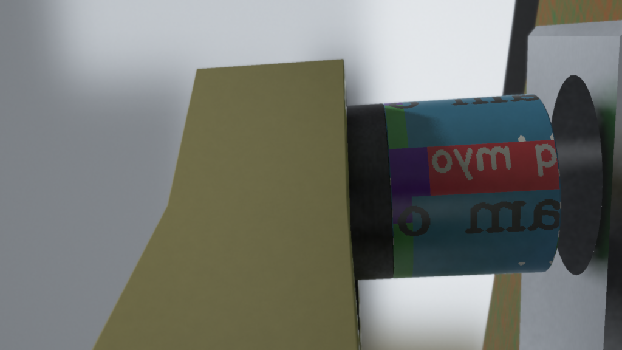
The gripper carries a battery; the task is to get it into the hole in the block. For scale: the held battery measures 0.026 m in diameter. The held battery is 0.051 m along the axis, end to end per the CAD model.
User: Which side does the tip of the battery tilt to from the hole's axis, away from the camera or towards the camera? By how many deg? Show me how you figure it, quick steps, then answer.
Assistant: If it were straight, the battery would be seen about 78° from end-on
It's seen about 76° from end-on
Its rear end leans 78 - 76 = 2° towards the camera, so its tip points away from the camera
Final answer: away, 2°

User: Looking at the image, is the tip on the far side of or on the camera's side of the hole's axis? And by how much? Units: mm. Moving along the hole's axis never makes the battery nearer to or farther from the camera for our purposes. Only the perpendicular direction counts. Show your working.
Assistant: Tip at (537, 182), hole at (571, 175)
Gap along the axis ≈ 3.5 mm
Pushed straight in, it lands at (561, 182)
Its miss has a component of 9.4 px away from the camera
Scale that way ≈ 1.85 px/mm
Offset = 9.4 / 1.85 = 5.1 mm
Final answer: far side, 5.1 mm

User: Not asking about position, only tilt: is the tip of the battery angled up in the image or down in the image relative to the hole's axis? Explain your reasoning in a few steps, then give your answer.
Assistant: Tip at (537, 182)
20 mm back along its center line: (400, 189)
If it were straight, that would be at (399, 184)
The difference has a component of 5.7 px down in the image
At about 6.7 px/mm, that's 5.7 / 6.7 = 0.9 mm
Its rear end leans asin(0.9 / 20) = 3° that way, so its tip points up in the image
Final answer: up
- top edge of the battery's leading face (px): (532, 94)
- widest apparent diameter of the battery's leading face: 178 px
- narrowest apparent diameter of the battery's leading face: 44 px
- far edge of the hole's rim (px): (547, 175)
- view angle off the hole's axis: 75°
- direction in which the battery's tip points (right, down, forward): [1.00, -0.05, -0.08]
